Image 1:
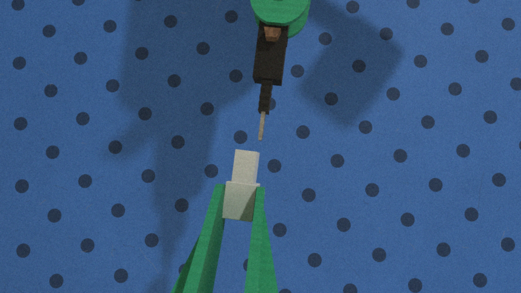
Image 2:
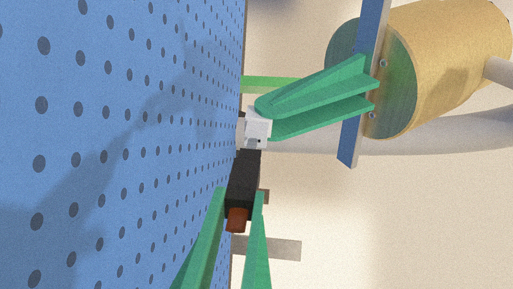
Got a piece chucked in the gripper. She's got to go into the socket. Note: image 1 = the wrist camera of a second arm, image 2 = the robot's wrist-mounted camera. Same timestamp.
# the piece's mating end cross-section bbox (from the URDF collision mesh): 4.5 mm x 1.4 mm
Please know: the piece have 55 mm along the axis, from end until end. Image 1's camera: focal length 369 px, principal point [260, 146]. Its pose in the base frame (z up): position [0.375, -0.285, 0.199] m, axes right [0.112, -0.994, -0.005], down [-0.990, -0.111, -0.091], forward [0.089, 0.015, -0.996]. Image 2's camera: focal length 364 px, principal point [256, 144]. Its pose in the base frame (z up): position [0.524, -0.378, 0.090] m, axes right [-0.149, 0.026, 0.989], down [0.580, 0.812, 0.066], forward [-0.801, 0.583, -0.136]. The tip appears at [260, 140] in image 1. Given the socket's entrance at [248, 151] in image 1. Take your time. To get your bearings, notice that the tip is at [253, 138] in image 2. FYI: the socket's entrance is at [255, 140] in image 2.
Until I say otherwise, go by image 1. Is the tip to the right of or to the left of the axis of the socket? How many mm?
right, 3.9 mm

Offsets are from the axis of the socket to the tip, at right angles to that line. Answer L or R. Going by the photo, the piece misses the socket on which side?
R

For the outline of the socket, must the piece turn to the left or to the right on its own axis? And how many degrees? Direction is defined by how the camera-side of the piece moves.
left, 2°
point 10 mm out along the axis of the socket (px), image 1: [251, 123]
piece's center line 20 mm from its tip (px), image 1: [266, 86]
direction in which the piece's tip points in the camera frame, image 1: [-0.12, 0.99, -0.04]
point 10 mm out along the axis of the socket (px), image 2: [253, 153]
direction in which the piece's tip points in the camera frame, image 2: [0.10, -0.57, 0.81]
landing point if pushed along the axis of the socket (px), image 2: [254, 133]
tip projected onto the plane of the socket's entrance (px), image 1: [258, 152]

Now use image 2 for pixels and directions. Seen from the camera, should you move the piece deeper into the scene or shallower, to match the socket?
Deeper

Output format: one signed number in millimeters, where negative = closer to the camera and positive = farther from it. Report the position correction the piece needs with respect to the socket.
3.7
